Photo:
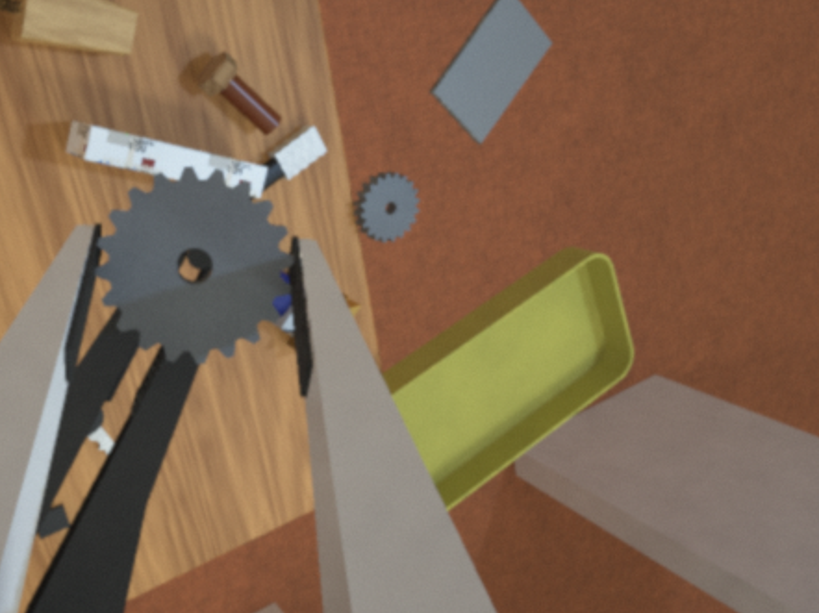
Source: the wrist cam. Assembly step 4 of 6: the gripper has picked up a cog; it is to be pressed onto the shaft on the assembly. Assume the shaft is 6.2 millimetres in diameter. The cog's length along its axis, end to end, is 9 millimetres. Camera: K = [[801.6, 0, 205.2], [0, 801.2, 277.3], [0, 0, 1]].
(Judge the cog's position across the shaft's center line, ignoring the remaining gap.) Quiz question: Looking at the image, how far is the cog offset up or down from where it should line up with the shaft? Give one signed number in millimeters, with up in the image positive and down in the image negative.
-0.8 mm
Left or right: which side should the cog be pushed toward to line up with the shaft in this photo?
right
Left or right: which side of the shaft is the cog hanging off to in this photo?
left
